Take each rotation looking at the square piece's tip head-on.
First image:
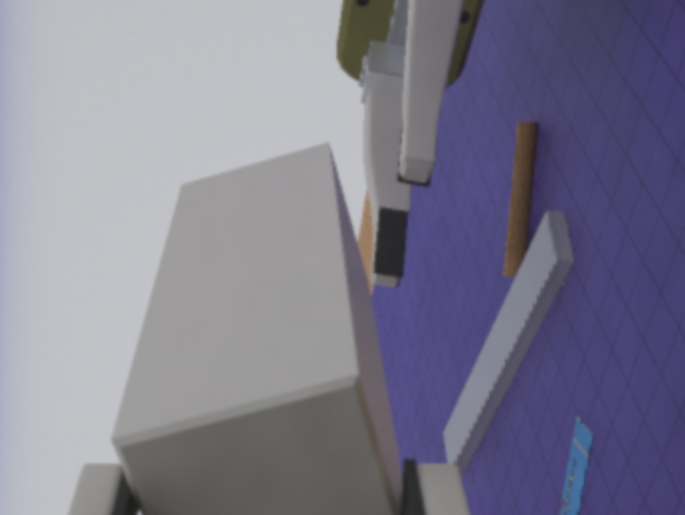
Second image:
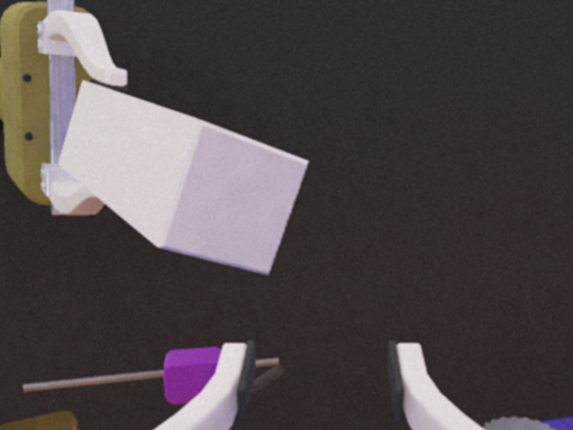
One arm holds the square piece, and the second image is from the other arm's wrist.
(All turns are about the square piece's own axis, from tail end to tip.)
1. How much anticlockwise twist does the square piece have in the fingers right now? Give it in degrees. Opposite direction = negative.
-16.3
